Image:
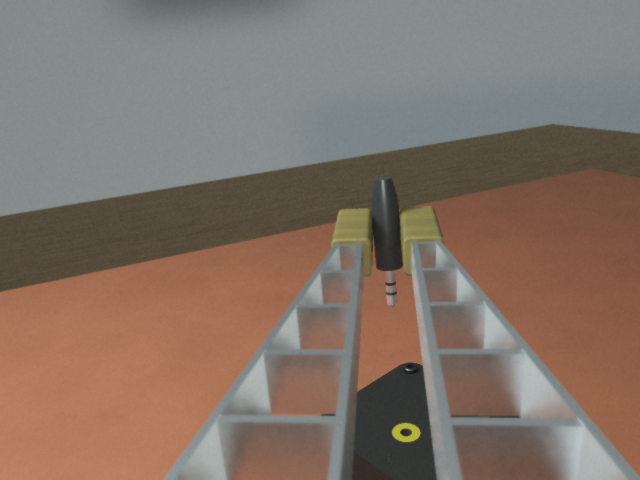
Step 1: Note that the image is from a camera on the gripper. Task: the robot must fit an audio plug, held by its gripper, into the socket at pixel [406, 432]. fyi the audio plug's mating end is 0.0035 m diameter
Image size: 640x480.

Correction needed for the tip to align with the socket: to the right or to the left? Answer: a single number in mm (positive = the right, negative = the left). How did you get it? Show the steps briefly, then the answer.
Tip at (392, 304), socket at (406, 432)
Gap along the axis ≈ 38.8 mm
Pushed straight in, it lands at (397, 401)
Its miss has a component of 7.5 px to the left
Scale that way ≈ 2.91 px/mm
Offset = 7.5 / 2.91 = 2.6 mm
Answer: 2.6
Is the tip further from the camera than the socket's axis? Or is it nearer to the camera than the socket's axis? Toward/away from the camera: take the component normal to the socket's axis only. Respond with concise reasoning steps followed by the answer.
Tip at (392, 304), socket at (406, 432)
Gap along the axis ≈ 38.8 mm
Pushed straight in, it lands at (397, 401)
Its miss has a component of 31.4 px further from the camera
Scale that way ≈ 1.86 px/mm
Offset = 31.4 / 1.86 = 16.9 mm
Answer: further
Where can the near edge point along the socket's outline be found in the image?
(406, 436)
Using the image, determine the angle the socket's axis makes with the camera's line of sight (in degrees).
51 degrees
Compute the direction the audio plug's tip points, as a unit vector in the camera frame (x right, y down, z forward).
[0.11, 0.95, 0.29]
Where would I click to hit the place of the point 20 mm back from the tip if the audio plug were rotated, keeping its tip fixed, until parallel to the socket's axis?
(389, 249)
